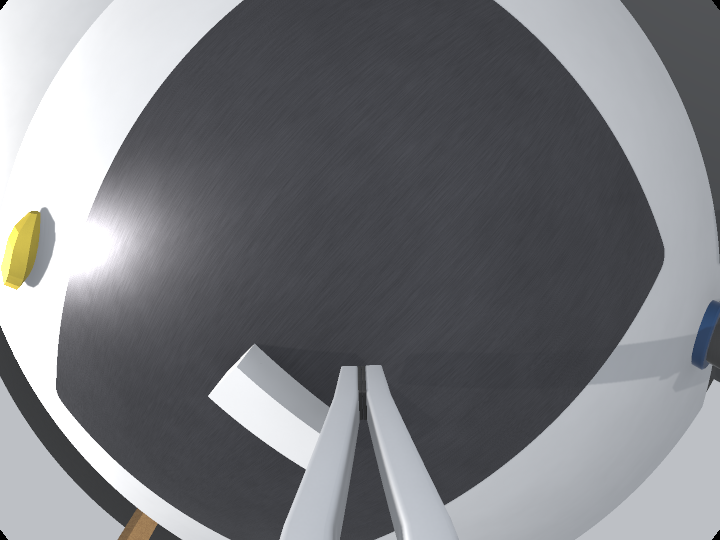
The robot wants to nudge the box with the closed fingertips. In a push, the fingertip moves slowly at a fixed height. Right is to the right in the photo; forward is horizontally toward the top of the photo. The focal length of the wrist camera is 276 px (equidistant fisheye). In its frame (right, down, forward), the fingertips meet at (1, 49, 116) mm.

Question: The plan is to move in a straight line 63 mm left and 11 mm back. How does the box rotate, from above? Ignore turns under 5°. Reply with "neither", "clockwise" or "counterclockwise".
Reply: counterclockwise

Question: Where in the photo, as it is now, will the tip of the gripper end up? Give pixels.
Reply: (233, 391)

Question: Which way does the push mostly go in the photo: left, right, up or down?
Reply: left

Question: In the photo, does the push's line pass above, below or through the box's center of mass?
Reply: Above it
